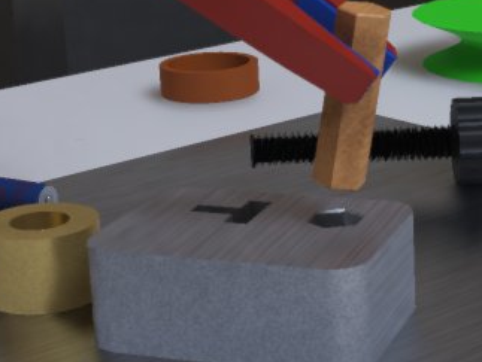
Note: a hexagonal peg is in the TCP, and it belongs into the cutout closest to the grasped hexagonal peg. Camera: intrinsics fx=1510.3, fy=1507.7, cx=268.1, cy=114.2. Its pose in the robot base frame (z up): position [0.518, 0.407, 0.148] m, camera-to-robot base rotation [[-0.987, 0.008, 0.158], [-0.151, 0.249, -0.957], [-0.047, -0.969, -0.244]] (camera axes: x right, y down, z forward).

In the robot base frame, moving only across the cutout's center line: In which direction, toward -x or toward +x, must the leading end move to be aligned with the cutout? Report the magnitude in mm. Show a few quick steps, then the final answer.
Move to the right ≈ -1.3 mm, along [-0.99, -0.12, 0.00]
Move away from the viewer ≈ 4.1 mm, along [0.12, -0.99, 0.00]
x: -1.3 × -0.99 + 4.1 × 0.12 = 1.8 mm
So: +x, 1.8 mm

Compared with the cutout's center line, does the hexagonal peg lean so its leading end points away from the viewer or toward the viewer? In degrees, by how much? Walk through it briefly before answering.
If it were straight, the hexagonal peg would be seen about 73° from end-on
It's seen about 69° from end-on
Its rear end leans 73 - 69 = 4° toward the viewer, so its leading end points away from the viewer
So: away, 4°

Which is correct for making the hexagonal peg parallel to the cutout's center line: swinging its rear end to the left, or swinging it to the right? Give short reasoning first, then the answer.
Leading end at [338, 181]
30 mm back along its center line: [355, 68]
If it were straight, that would be at [334, 65]
The difference has a component of 21.2 px to the right
At about 4.08 px/mm, that's 21.2 / 4.08 = 5.2 mm
Its rear end leans asin(5.2 / 30) = 10° that way, so its leading end points to the left
So: left

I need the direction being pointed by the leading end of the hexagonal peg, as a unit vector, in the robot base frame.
[0.18, -0.05, -0.98]

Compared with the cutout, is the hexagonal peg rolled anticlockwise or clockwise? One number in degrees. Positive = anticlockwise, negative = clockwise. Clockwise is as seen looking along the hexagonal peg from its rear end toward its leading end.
2

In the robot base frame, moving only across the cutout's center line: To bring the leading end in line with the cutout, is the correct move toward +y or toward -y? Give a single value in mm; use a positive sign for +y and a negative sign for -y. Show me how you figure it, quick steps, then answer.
Move to the right ≈ -1.3 mm, along [-0.99, -0.12, 0.00]
Move away from the viewer ≈ 4.1 mm, along [0.12, -0.99, 0.00]
y: -1.3 × -0.12 + 4.1 × -0.99 = -3.9 mm
So: -3.9

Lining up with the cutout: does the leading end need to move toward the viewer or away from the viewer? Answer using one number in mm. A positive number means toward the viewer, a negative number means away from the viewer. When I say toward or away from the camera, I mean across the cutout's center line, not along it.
-4.1

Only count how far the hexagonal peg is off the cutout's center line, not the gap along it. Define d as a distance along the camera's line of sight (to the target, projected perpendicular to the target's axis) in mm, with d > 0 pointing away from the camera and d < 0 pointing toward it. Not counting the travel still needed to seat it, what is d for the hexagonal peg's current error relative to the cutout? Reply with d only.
-4.1

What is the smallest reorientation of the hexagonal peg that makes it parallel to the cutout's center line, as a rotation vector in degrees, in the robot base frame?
[3, 10, 0]

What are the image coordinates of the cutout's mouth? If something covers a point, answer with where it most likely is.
[334, 218]

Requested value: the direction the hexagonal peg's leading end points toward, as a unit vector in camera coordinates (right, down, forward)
[-0.12, 0.94, 0.32]

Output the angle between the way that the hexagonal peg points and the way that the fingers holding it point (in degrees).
63°

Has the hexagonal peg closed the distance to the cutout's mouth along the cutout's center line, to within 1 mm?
no

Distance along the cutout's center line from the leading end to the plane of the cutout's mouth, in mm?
10.9 mm

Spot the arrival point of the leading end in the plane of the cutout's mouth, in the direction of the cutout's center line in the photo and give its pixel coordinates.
[339, 223]
